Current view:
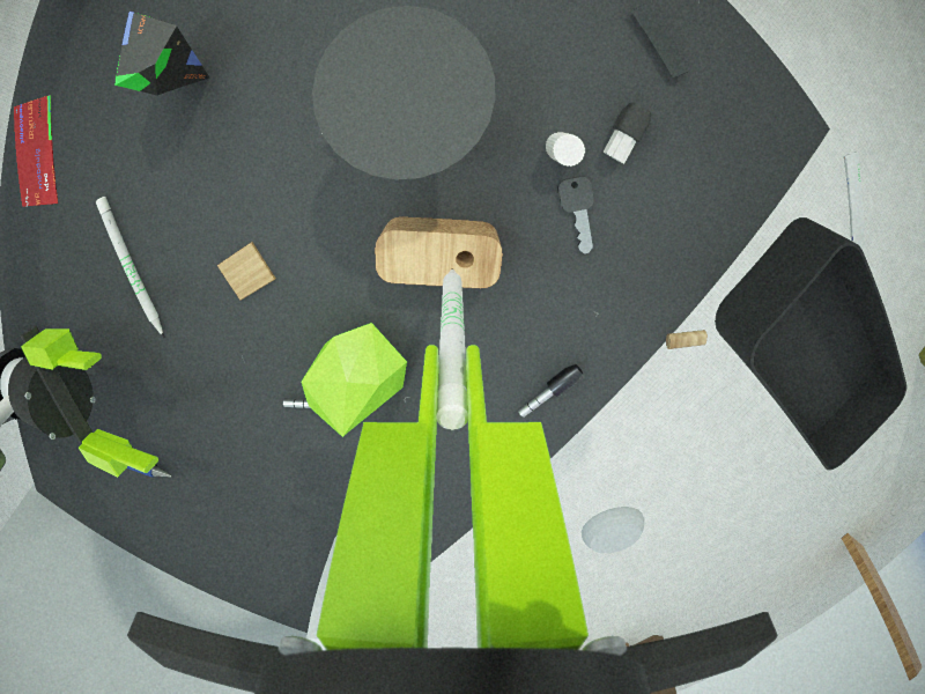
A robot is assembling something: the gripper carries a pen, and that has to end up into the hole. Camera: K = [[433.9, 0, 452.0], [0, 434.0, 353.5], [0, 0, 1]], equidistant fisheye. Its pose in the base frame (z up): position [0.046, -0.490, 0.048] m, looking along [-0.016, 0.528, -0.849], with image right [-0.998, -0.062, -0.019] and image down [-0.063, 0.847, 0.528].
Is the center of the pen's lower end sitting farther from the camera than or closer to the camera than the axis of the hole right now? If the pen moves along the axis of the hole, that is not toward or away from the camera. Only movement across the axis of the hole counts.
Farther

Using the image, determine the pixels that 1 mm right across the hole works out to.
1.9

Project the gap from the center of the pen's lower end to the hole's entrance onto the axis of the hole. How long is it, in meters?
0.0107 m

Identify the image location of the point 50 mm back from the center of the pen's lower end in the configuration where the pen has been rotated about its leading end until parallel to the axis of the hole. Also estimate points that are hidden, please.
(450, 313)

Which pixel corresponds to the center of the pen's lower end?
(452, 268)

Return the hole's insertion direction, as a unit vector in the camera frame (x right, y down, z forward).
[0.02, -0.53, 0.85]

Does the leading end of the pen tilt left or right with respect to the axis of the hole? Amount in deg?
Left, 1 deg

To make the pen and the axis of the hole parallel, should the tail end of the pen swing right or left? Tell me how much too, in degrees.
Left, 1 deg

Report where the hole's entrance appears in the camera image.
(465, 259)

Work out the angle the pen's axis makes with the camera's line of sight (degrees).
19 deg

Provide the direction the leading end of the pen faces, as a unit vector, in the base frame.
[0.02, 0.02, -1.00]

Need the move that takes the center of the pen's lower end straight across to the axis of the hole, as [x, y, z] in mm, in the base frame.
[-6.2, -1.5, 0.0]

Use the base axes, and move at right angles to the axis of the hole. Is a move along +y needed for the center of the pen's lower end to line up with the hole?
No

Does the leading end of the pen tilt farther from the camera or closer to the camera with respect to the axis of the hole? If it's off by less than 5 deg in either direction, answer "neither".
neither

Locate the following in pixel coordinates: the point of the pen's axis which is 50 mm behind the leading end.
(452, 311)

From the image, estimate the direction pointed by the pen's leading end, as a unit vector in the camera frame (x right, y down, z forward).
[0.00, -0.51, 0.86]

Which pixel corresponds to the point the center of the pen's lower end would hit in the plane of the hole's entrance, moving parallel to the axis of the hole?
(452, 261)
